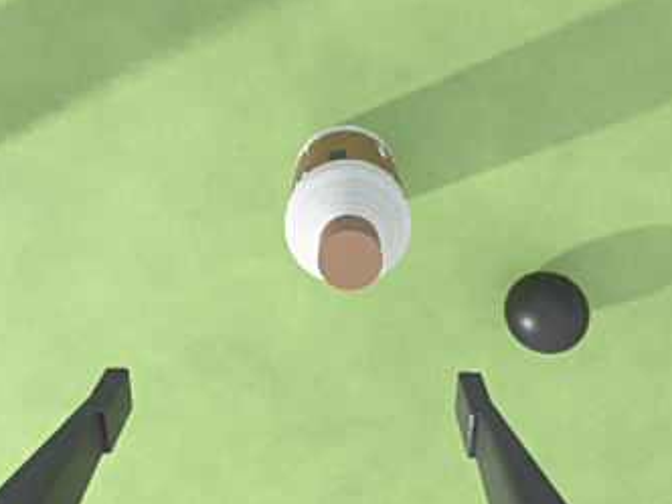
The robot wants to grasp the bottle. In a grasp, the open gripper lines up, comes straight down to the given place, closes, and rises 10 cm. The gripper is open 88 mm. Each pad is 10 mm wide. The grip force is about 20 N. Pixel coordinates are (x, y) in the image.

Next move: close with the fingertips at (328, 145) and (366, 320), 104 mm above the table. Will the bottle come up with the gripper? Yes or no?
Yes
